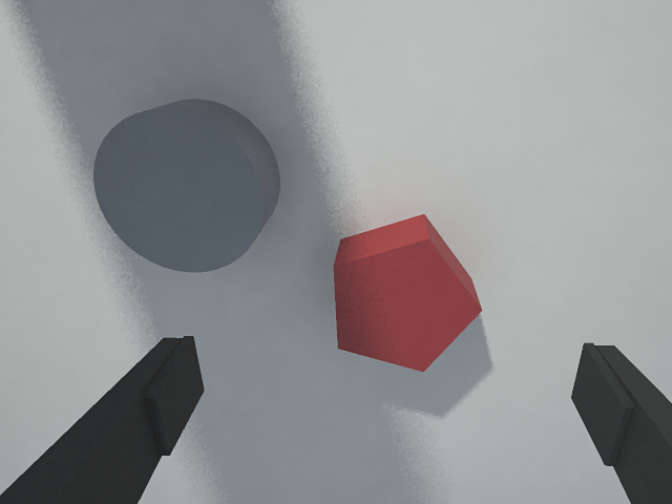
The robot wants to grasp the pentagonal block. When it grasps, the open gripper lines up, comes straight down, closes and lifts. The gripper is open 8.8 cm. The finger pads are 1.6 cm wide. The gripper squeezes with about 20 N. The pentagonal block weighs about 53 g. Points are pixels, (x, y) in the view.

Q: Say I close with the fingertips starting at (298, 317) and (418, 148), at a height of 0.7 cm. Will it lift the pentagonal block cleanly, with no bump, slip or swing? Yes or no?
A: No
